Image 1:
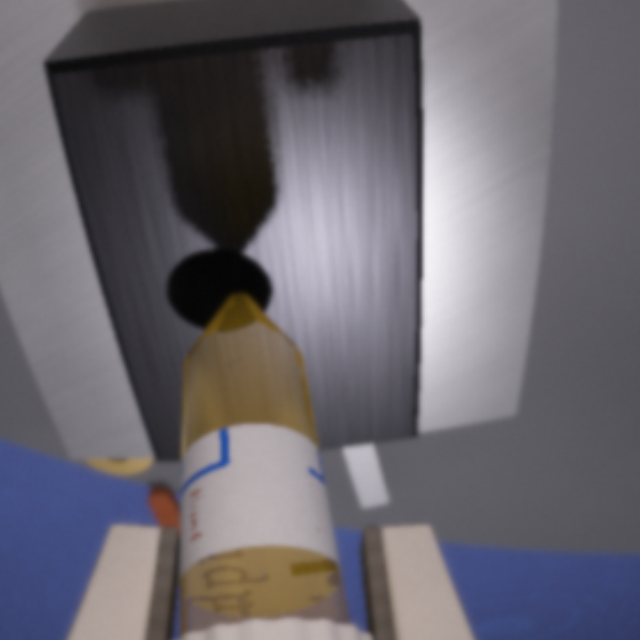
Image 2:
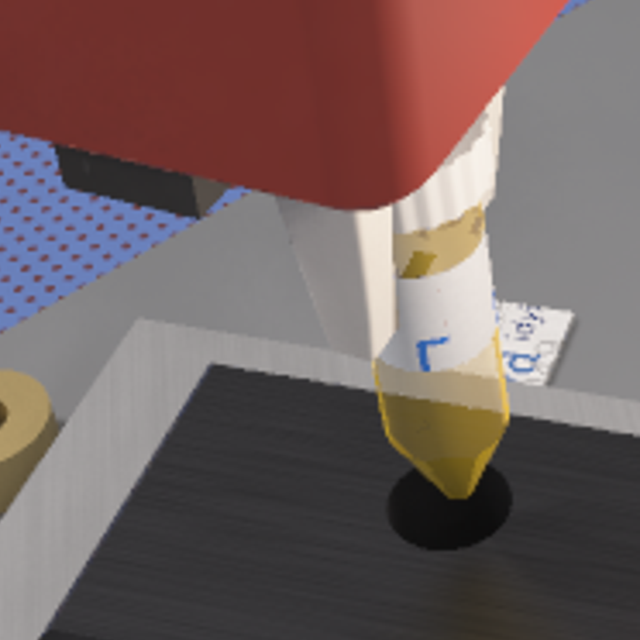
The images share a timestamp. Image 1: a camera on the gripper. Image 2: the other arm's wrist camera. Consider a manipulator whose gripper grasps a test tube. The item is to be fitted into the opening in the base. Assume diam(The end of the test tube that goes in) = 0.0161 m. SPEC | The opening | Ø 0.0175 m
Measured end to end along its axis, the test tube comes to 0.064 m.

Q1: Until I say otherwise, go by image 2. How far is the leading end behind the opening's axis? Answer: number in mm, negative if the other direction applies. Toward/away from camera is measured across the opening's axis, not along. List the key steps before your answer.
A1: Image 2: leading end at (458, 487), opening at (449, 503)
Image 1: leading end at (239, 304), opening at (219, 292)
Let g be the gap along the axis, d the offset away from image 2's camera, and s the offset to the right in image 2
s ≈ 1.5 mm
In image 2 it looks 1.8 mm out along the axis: 0.68 g + 0.74 d = 1.8
In image 1 it looks 3.1 mm across the axis (right is positive): -0.82 d - 0.57 s = 3.1
Solving: g = 7.9 mm, d = -4.8 mm
Final answer: -4.8

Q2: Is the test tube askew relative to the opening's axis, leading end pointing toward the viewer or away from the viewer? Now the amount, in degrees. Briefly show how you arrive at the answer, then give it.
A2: Leading end at (458, 487)
50 mm back along its center line: (412, 213)
If it were straight, that would be at (421, 201)
The difference has a component of 10.6 px toward the viewer
At about 5.35 px/mm, that's 10.6 / 5.35 = 2.0 mm
Its back end leans asin(2.0 / 50) = 2° that way, so its leading end points away from the viewer
Final answer: 2° away

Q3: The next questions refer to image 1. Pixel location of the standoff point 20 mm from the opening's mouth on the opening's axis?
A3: (215, 377)

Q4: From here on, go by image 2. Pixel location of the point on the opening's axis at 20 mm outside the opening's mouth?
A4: (435, 401)

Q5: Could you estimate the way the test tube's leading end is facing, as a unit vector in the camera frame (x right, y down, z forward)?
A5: [0.00, 0.72, 0.70]

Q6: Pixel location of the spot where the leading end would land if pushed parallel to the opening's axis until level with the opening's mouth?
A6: (464, 527)

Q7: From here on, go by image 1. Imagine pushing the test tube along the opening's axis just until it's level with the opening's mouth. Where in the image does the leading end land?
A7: (239, 273)
